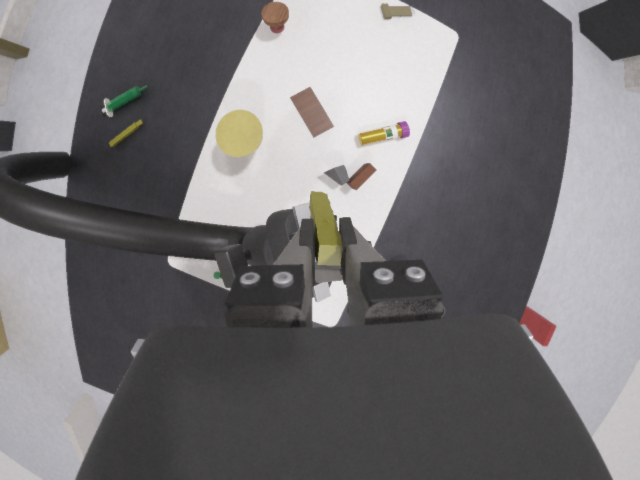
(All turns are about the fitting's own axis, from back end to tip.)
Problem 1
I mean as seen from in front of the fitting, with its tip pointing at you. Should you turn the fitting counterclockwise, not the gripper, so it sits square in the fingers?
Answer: no
